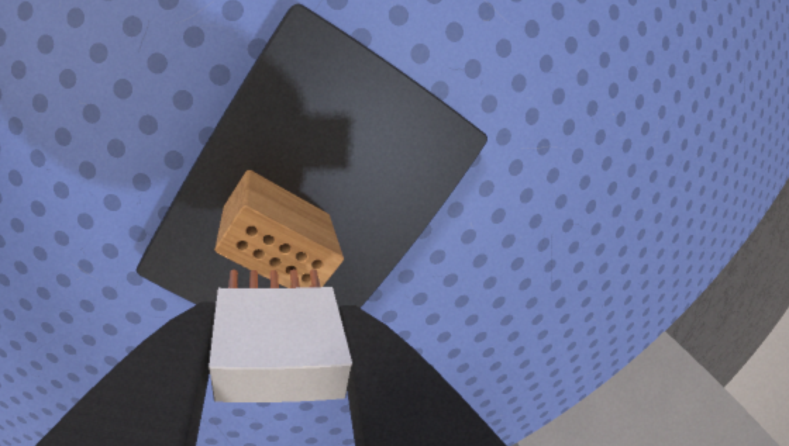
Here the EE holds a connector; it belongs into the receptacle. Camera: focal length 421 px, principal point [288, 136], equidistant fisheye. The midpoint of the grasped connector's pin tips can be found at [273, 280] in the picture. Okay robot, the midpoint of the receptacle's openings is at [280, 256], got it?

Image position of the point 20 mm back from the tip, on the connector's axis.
[277, 333]
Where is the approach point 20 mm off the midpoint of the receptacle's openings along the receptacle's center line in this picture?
[283, 301]
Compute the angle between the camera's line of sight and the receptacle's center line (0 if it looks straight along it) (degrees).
32 degrees
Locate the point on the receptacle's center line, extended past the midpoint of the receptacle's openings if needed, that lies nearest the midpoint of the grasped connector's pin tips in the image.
[281, 267]
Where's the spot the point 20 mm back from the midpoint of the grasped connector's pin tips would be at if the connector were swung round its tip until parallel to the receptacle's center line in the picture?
[275, 331]
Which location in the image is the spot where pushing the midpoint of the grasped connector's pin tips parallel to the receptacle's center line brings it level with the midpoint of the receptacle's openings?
[273, 269]
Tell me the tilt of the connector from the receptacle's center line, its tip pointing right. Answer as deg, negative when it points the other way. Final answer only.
-1
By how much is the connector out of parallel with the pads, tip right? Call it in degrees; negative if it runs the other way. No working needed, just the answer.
-4
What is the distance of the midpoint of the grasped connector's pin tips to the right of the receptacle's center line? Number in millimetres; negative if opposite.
-2.1
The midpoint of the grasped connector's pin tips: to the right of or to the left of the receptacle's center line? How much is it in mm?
left, 2.1 mm
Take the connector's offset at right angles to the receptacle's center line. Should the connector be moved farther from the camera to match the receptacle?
No
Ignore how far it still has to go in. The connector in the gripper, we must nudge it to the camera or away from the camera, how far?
To the camera, 4.1 mm.
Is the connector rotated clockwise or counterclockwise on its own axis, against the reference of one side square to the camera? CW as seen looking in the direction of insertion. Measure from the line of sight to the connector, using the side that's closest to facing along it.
clockwise
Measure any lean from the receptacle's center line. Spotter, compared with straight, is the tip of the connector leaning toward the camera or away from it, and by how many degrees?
Toward the camera, 2°
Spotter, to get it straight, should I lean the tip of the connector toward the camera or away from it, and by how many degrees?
Away from the camera, 2°
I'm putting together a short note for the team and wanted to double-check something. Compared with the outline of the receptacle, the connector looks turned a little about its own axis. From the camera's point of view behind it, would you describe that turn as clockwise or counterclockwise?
Counterclockwise
